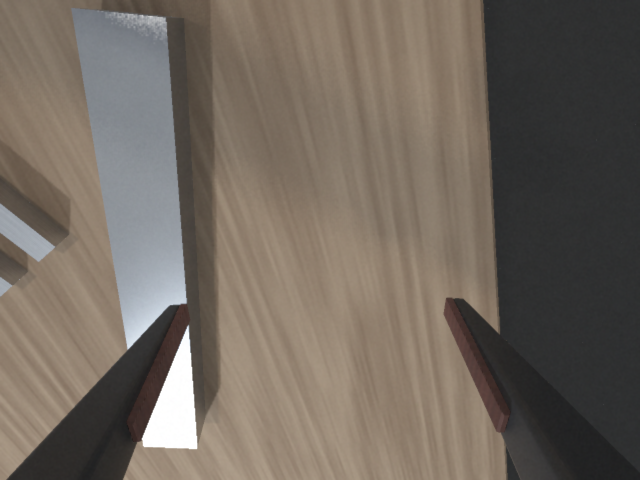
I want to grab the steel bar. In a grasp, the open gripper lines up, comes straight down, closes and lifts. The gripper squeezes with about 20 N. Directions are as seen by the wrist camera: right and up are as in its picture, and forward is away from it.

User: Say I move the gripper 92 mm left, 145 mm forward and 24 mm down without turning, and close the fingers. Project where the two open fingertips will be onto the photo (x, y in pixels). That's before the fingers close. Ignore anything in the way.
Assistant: (112, 309) and (218, 306)

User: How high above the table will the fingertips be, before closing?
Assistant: 9 mm

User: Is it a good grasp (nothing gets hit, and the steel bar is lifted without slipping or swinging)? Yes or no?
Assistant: No

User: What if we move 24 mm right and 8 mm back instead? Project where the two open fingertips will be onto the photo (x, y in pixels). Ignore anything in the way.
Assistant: (285, 317) and (561, 311)

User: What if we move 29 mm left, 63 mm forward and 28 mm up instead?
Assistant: (166, 213) and (324, 210)

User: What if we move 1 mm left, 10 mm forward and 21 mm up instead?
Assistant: (195, 226) and (428, 221)

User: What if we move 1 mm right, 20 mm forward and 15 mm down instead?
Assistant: (213, 350) and (426, 345)
